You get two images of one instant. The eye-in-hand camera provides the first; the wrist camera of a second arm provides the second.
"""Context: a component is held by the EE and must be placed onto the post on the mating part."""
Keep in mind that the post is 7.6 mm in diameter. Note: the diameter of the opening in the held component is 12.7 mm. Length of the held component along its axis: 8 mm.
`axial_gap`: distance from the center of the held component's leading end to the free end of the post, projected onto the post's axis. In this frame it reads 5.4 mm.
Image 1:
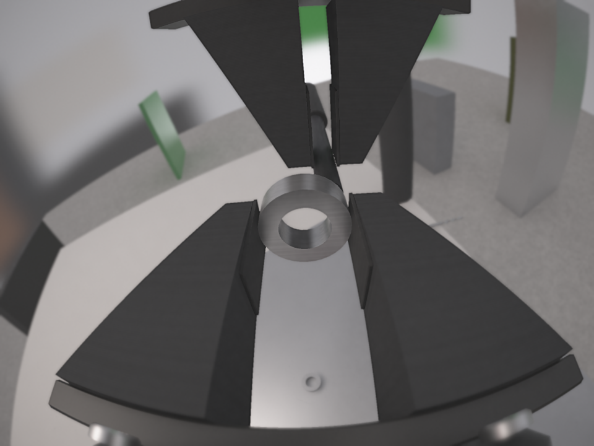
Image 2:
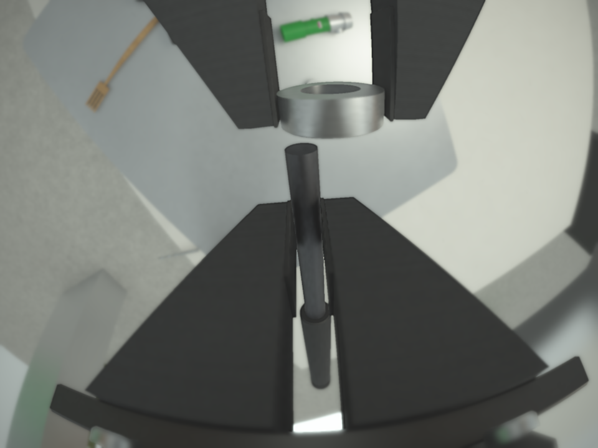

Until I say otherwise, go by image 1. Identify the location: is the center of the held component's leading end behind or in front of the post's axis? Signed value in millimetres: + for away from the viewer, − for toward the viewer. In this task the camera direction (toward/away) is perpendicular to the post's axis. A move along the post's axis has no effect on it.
0.6
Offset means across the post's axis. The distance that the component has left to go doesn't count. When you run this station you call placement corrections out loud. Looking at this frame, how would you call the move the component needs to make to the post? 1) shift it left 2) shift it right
2
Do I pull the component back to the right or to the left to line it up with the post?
right
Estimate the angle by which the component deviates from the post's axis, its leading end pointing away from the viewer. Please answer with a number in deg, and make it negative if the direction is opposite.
0
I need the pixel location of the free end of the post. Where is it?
[330, 194]
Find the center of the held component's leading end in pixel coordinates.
[304, 211]
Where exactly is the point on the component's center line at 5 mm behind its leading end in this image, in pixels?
[304, 223]
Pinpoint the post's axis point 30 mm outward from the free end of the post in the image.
[345, 282]
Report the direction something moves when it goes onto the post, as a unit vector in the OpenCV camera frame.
[0.00, -0.64, 0.77]
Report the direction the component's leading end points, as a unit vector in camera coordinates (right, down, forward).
[-0.01, -0.63, 0.78]
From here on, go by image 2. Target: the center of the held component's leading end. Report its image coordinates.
[332, 121]
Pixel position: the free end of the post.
[301, 148]
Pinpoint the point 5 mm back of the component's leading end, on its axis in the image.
[330, 100]
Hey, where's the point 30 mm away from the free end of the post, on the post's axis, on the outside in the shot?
[287, 11]
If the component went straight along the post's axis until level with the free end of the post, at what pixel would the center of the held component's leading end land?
[333, 144]
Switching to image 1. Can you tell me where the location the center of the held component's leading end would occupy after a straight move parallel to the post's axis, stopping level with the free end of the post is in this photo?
[303, 199]
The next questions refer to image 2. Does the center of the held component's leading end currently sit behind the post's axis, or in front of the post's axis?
Behind
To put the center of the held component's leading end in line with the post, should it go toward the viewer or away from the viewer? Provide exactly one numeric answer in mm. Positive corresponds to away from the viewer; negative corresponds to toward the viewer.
-1.3
